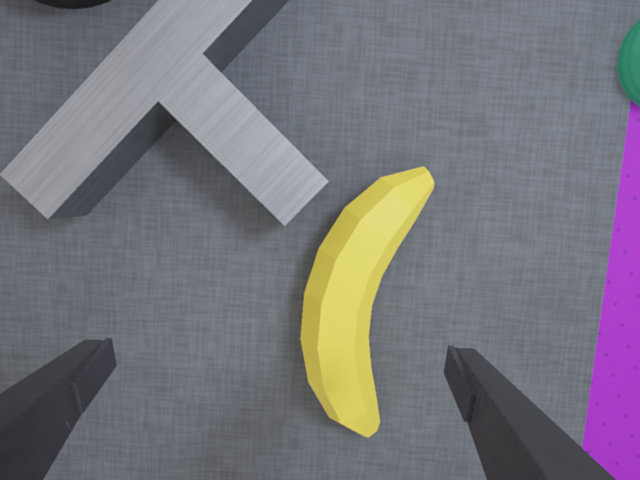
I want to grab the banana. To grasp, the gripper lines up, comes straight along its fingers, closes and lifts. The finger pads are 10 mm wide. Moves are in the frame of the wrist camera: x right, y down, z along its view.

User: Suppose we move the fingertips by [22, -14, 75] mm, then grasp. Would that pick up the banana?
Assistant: Yes
